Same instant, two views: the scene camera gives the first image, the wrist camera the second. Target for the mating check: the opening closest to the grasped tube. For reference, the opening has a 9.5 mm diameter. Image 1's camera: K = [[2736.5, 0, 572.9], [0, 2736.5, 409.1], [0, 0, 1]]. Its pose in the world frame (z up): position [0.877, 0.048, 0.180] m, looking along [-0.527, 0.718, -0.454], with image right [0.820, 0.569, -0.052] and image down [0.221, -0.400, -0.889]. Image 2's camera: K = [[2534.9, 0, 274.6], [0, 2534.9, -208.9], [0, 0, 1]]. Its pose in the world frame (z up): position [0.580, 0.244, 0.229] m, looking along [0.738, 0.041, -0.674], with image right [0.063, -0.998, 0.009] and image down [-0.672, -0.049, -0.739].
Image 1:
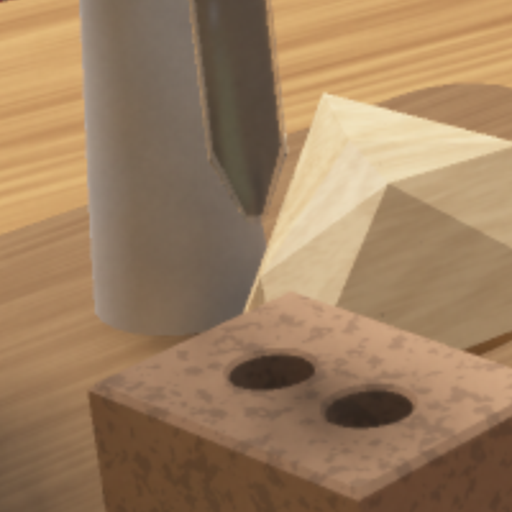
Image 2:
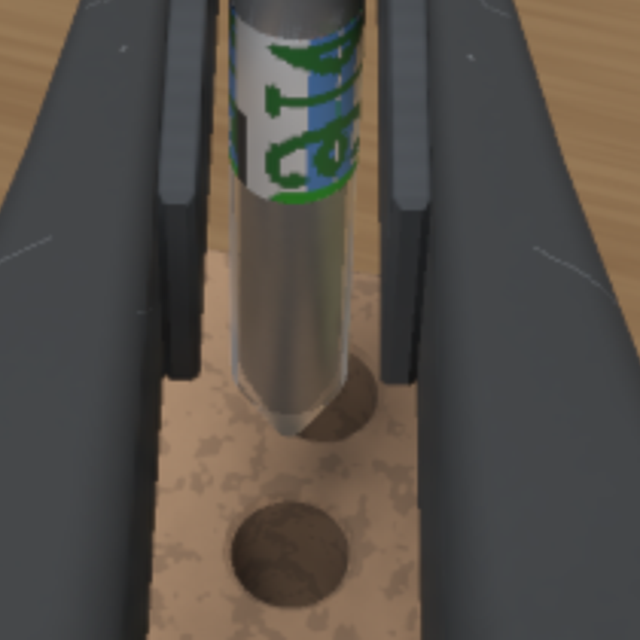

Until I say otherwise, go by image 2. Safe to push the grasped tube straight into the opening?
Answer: Yes. It's lined up and straight, so guide it straight in.
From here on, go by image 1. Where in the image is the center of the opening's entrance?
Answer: x=271, y=368
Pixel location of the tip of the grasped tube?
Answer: x=255, y=220
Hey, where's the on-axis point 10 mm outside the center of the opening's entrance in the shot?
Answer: x=261, y=286
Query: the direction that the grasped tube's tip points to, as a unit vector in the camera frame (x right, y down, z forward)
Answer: [0.05, 0.89, 0.45]
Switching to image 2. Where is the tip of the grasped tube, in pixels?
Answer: x=288, y=424
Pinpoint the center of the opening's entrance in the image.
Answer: x=290, y=550
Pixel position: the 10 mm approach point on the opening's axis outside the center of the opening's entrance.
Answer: x=291, y=480
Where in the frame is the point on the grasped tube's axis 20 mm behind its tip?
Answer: x=291, y=260
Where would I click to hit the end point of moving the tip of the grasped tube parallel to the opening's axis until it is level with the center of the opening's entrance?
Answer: x=285, y=551
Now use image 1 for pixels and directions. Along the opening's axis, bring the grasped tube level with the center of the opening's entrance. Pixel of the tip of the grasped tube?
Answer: x=272, y=367
